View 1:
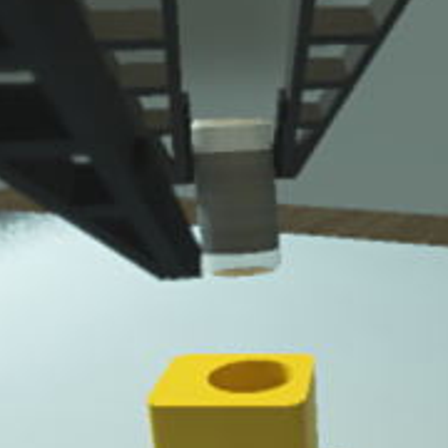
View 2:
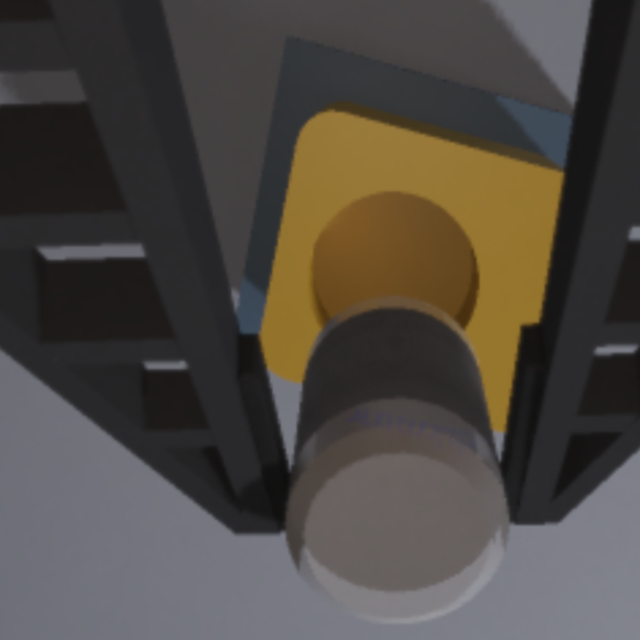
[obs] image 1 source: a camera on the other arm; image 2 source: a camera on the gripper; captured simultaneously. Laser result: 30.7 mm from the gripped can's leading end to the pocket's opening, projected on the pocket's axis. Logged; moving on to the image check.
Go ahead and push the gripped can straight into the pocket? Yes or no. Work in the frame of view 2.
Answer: No. Tilt the gripped can's rear end 8° toward the top of the picture, pivoting on its leading end. Move the gripped can 7 mm toward the top of the picture. Then guide it straight in.
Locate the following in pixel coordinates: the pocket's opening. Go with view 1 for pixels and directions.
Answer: [250, 375]
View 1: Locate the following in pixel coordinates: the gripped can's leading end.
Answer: [243, 271]
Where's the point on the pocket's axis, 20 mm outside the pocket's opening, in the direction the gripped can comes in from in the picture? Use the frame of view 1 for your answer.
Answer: [246, 313]
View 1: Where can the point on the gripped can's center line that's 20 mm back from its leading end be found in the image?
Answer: [237, 203]
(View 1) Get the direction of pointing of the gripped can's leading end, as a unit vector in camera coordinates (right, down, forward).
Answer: [0.05, 0.96, 0.26]
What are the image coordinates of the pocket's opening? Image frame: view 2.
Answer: [393, 283]
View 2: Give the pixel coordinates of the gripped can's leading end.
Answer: [391, 378]
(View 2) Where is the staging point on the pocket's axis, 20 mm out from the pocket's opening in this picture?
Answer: [394, 308]
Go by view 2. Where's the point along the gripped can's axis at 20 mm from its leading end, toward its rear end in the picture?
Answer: [394, 441]
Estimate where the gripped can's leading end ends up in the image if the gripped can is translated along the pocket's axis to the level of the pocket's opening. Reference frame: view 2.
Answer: [390, 329]
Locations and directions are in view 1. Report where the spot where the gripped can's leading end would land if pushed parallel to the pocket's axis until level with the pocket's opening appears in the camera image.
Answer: [250, 367]
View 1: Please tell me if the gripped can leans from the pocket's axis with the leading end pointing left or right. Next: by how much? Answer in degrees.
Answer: right, 1°
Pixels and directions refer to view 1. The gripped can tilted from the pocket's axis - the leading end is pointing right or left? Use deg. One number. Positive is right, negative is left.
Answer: +1
